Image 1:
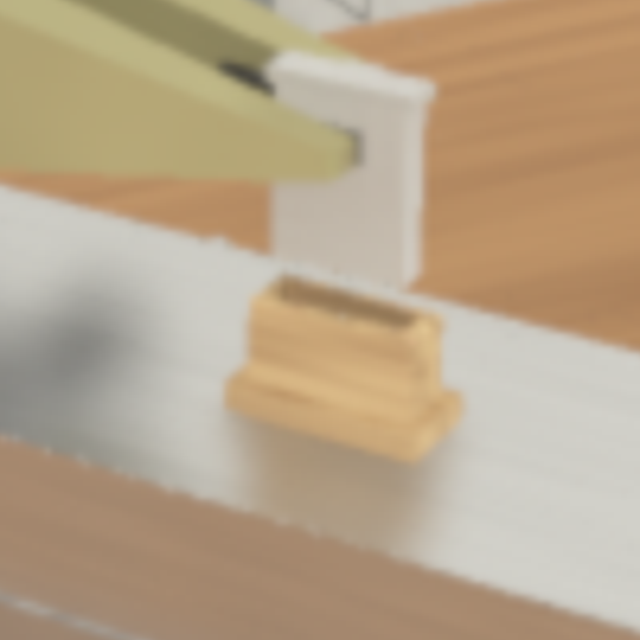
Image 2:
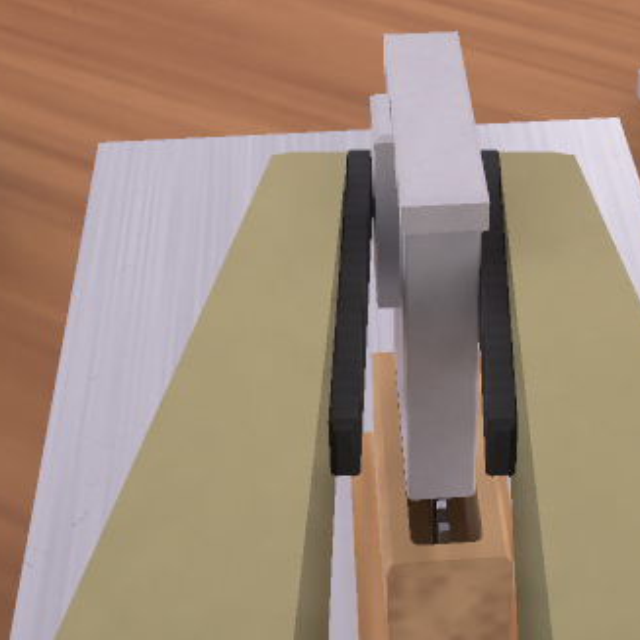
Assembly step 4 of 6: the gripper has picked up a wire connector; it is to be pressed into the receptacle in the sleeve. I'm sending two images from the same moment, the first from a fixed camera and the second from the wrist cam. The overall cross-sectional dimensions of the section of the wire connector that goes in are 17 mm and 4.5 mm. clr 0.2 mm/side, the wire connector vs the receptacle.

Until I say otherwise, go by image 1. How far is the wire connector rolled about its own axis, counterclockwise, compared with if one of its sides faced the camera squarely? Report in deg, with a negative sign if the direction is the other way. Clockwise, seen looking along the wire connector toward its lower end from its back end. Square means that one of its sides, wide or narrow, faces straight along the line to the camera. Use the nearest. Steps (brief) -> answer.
Across its lower end, its midline runs from [278, 250] to [410, 284]
Square to the camera, that would run from [270, 265] to [418, 269]
So it's rolled about 27° clockwise
So: -27
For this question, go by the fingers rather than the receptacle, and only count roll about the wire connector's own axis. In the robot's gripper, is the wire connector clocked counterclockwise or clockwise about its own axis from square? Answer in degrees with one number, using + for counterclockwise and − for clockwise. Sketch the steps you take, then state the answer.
Across its lower end, its midline runs from [278, 250] to [410, 284]
Square in the fingers, that would run from [281, 248] to [407, 286]
So it's rolled about 4° counterclockwise
So: 4
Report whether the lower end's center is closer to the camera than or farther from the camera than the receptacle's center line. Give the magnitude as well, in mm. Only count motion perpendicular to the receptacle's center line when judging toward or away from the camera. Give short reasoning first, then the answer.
Image 1: lower end at [343, 267], receptacle at [345, 305]
Image 2: lower end at [430, 406], receptacle at [436, 446]
Let g be the gap along the axis, d the offset away from image 1's camera, and s the offset to the right in image 1
s ≈ -0.3 mm
In image 1 it looks 4.4 mm out along the axis: 0.89 g + 0.46 d = 4.4
In image 2 it looks -0.4 mm across the axis (right is positive): -0.85 d - 0.52 s = -0.4
Solving: g = 4.6 mm, d = 0.7 mm
So: 0.7 mm farther
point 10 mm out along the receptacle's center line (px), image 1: [348, 229]
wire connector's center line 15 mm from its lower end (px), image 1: [347, 153]
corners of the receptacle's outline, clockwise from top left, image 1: [268, 295], [288, 279], [423, 314], [403, 331]
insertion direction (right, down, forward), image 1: [0.08, 0.90, 0.43]
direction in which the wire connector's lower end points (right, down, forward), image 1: [0.09, 0.90, 0.43]
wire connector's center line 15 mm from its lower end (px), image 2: [431, 240]
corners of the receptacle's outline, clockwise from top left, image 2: [394, 363], [458, 360], [484, 541], [411, 546]
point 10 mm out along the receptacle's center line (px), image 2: [436, 343]
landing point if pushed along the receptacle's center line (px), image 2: [431, 453]
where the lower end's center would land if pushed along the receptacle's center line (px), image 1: [342, 302]
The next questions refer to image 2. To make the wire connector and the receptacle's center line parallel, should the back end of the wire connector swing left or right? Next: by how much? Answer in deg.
0°
